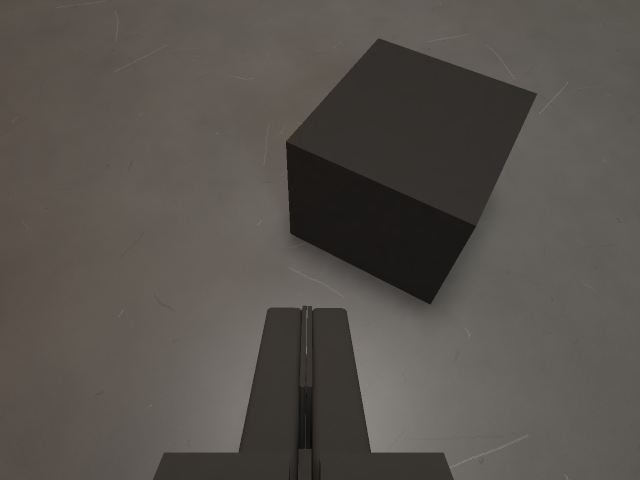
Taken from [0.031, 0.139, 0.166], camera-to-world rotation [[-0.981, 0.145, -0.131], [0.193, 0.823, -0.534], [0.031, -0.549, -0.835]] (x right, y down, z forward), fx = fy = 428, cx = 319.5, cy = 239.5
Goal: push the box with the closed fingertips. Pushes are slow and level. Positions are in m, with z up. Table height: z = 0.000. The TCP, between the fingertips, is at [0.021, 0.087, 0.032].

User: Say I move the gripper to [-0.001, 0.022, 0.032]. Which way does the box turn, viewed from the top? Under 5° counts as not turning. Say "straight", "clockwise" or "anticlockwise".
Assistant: clockwise
